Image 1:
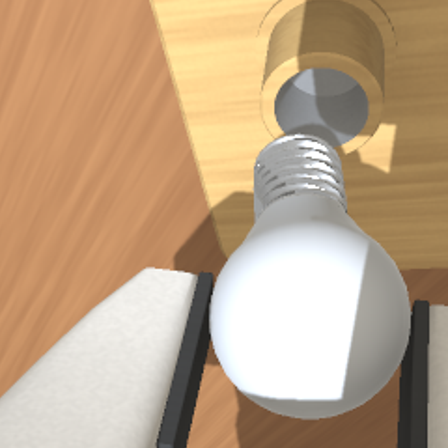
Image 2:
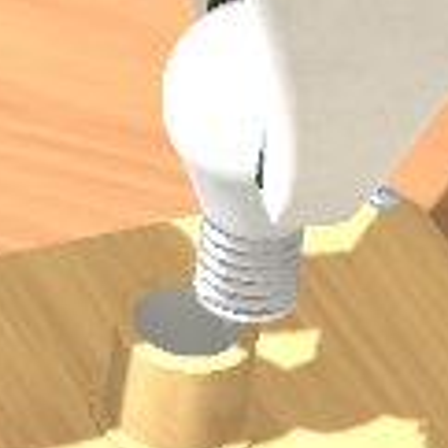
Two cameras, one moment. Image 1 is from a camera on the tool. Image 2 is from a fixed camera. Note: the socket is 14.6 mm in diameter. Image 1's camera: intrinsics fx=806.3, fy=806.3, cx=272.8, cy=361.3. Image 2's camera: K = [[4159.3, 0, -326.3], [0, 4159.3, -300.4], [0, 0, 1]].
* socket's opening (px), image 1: [321, 110]
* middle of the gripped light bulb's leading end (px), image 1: [297, 167]
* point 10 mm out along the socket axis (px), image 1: [318, 151]
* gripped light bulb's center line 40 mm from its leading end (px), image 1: [314, 378]
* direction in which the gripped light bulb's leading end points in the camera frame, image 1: [-0.04, -0.81, 0.59]
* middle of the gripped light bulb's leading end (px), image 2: [244, 295]
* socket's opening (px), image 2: [187, 321]
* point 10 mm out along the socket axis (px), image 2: [195, 263]
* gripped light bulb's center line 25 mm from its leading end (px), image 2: [262, 133]
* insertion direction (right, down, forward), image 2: [-0.04, 0.84, 0.54]
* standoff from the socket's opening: 6.4 mm
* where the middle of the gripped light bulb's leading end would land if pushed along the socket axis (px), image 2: [239, 332]
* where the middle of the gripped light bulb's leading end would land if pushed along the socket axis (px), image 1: [299, 141]
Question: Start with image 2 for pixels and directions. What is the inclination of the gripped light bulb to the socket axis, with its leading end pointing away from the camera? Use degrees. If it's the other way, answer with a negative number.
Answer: -7
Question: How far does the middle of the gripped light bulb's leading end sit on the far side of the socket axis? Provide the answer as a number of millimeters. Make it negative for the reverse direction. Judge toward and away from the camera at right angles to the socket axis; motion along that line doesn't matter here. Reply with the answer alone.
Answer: -0.6
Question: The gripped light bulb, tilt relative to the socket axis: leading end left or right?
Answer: right
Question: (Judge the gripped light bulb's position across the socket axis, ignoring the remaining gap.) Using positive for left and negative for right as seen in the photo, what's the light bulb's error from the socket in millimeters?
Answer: -6.9 mm
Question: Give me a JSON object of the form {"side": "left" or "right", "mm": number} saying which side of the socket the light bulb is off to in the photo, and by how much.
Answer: {"side": "right", "mm": 6.9}
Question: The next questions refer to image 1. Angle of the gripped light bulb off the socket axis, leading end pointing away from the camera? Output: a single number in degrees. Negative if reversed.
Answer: 0
